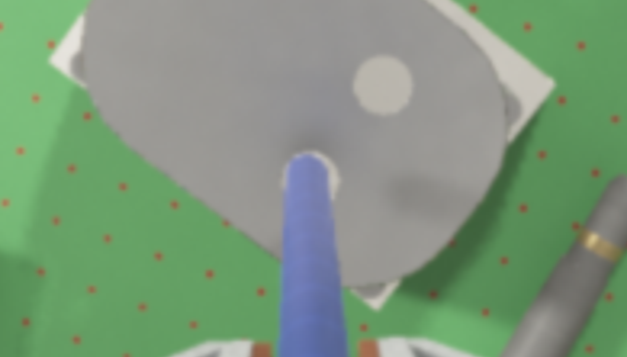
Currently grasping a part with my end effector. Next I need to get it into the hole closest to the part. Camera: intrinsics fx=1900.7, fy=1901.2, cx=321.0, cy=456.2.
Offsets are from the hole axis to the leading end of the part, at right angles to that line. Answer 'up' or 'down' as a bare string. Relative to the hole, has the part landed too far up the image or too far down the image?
up

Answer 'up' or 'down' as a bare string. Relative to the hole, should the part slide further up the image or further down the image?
down

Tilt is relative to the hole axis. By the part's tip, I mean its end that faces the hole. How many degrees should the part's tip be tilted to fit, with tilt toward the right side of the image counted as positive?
2.0°

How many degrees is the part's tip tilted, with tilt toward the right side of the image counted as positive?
-2.0°
